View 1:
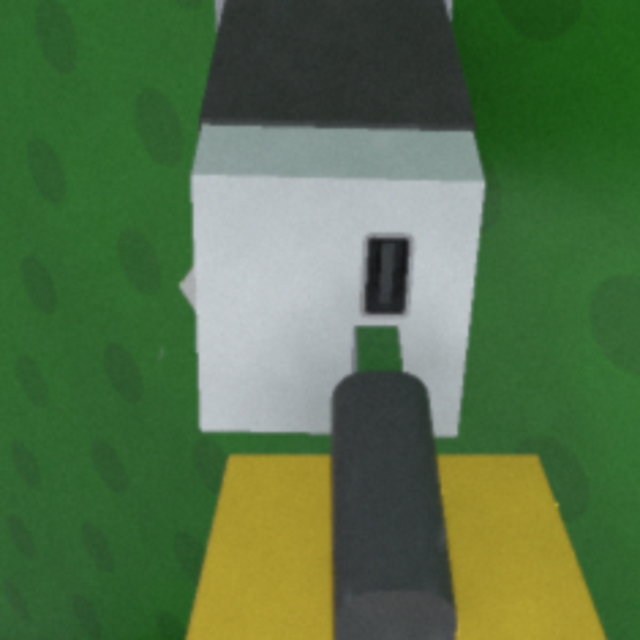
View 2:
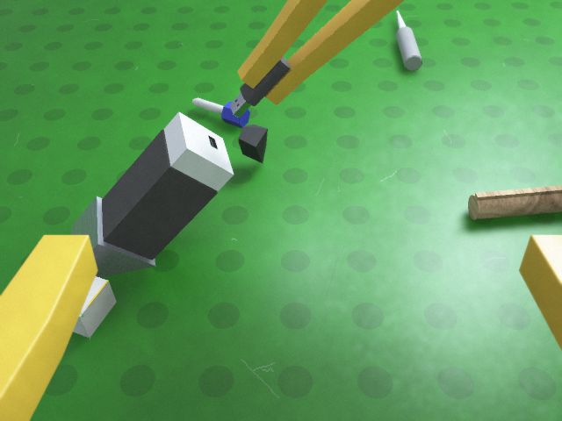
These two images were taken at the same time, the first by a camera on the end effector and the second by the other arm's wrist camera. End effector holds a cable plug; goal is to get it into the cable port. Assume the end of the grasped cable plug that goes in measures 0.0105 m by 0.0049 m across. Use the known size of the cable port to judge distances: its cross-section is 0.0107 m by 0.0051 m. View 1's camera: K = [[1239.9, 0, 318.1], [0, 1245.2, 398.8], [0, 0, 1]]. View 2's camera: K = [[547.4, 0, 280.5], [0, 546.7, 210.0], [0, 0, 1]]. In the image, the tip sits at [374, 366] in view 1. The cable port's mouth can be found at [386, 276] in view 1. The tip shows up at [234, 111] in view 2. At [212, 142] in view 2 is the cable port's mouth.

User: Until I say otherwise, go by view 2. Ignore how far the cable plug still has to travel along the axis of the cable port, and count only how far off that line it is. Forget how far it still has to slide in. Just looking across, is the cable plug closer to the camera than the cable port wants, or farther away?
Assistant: farther away
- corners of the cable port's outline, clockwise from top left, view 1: [368, 236], [410, 237], [404, 314], [363, 313]
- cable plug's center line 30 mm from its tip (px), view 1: [387, 559]
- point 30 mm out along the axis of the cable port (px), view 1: [398, 421]
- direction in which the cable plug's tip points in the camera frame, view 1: [0.00, -0.58, 0.82]
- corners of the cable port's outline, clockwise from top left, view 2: [208, 135], [214, 139], [217, 149], [211, 145]
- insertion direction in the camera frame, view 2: [-0.68, 0.64, 0.37]
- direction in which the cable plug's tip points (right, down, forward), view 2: [-0.68, 0.64, 0.36]
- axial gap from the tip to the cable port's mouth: 23.1 mm
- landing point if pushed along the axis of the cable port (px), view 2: [209, 138]
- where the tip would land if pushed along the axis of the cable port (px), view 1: [368, 260]
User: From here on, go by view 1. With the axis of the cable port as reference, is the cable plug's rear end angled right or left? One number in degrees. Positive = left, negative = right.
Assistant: 0
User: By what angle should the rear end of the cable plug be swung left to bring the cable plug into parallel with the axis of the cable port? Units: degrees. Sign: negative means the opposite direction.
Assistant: 0
